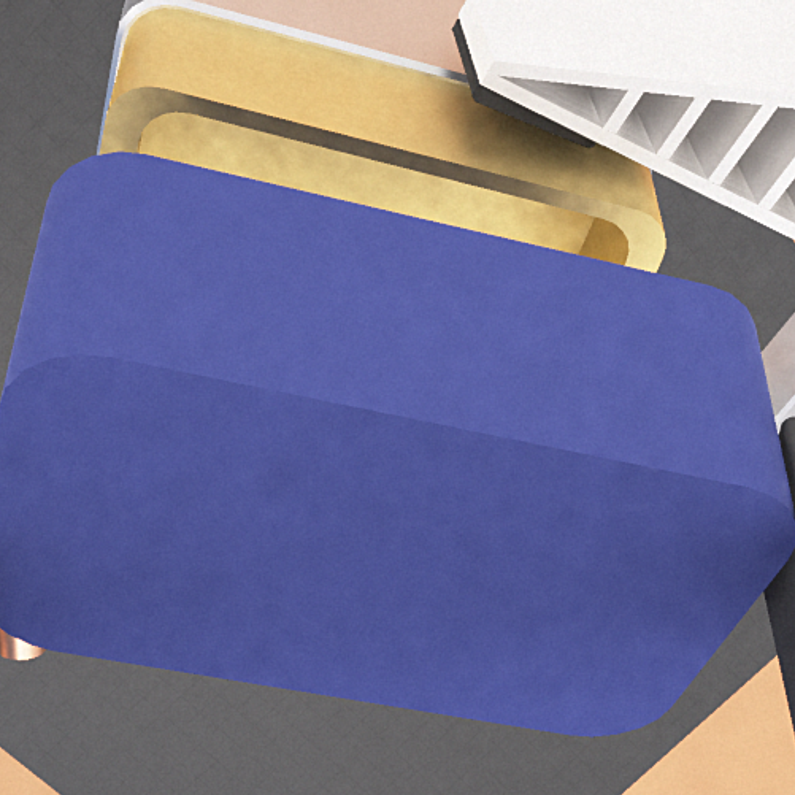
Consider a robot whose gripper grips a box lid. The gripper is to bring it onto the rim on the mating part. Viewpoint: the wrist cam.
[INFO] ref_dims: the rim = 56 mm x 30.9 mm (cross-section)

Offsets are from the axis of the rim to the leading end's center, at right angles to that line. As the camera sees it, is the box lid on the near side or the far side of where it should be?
the near side
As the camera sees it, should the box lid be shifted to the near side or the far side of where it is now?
the far side
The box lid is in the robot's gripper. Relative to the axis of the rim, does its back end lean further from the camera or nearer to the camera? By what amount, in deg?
Further, 6°
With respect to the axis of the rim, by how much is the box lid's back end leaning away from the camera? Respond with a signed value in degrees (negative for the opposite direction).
6
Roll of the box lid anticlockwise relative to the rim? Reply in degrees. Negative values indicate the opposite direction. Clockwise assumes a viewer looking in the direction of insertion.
0
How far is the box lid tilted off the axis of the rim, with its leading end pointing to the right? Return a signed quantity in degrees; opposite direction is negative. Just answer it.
0
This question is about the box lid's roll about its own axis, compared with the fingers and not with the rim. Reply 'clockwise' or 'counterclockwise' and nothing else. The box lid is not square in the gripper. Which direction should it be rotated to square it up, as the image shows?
counterclockwise
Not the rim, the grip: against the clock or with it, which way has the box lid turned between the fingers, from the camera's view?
with
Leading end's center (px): [379, 375]
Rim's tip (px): [364, 282]
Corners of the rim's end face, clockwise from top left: [112, 75], [681, 221], [567, 449], [68, 339]
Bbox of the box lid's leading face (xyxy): [15, 130, 785, 556]
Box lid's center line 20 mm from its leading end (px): [376, 549]
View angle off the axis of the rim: 35°
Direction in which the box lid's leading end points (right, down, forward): [0.01, -0.79, 0.62]
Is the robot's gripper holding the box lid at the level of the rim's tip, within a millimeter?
No
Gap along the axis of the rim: 21.7 mm
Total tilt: 6°
